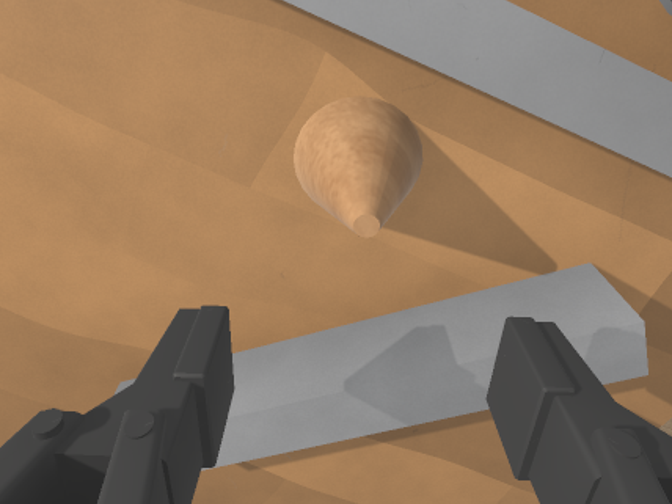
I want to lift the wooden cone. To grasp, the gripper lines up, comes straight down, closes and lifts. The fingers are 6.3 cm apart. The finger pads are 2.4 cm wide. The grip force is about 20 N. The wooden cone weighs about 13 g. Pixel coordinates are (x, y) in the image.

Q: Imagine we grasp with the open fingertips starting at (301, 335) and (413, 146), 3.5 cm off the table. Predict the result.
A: It's held firmly, and lifts cleanly.
